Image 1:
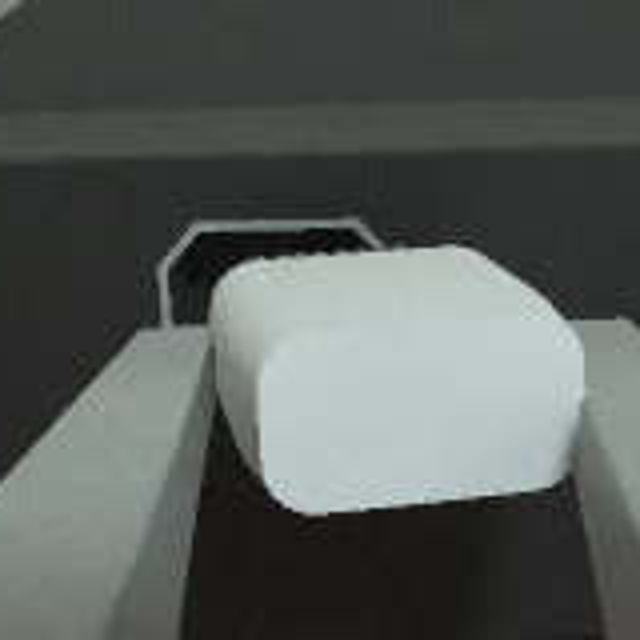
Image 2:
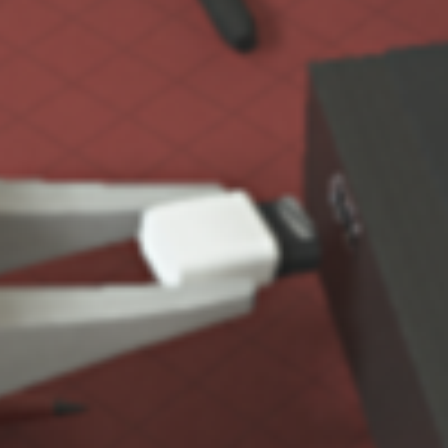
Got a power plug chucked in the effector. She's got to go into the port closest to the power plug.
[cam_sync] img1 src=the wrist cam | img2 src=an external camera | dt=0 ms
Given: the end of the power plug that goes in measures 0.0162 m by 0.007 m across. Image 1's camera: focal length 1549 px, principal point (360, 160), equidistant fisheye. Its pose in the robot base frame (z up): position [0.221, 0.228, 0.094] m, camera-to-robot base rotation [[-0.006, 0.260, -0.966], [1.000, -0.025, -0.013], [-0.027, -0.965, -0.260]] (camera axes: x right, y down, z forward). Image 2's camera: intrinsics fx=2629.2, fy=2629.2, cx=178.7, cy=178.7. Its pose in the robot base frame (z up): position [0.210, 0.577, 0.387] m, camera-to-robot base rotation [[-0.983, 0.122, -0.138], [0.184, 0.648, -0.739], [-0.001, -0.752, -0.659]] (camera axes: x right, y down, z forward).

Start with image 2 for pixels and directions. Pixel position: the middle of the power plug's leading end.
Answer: (303, 230)

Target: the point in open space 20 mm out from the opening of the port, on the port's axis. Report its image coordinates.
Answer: (241, 228)

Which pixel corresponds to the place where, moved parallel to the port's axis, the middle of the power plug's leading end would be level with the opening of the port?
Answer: (351, 223)

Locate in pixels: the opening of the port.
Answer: (345, 214)

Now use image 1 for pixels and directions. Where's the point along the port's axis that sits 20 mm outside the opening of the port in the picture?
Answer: (260, 382)

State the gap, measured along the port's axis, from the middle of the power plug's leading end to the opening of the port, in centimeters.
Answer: 0.92 cm

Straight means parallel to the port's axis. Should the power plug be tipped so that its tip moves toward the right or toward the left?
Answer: Its tip should move toward the right.

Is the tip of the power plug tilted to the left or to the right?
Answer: The tip is tilted to the left.

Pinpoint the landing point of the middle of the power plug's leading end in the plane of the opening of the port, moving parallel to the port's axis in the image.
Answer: (333, 258)

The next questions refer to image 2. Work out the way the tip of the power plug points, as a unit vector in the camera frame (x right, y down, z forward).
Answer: [0.92, -0.14, 0.37]

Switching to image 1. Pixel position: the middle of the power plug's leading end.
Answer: (330, 300)

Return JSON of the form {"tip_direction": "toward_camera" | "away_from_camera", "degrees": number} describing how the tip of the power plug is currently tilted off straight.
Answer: {"tip_direction": "away_from_camera", "degrees": 10}

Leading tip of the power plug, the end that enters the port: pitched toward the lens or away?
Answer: Away

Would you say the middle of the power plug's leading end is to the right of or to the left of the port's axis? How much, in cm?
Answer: Right, 0.39 cm

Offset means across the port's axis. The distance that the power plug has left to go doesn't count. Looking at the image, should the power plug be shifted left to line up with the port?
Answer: Yes

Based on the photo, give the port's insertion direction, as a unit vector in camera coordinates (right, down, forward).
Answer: [0.01, -0.26, 0.97]

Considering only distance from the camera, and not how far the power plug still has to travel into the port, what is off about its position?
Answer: It is too close to the camera

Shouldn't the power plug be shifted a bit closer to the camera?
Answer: No

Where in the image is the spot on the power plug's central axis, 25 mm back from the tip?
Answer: (408, 394)

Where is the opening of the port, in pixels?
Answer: (278, 277)

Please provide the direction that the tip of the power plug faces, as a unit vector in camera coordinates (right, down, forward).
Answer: [-0.19, -0.11, 0.98]

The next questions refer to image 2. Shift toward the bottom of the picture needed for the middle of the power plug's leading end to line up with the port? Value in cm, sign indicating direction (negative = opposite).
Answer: -0.18

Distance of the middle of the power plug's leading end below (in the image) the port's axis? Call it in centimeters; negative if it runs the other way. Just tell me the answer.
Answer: 0.18
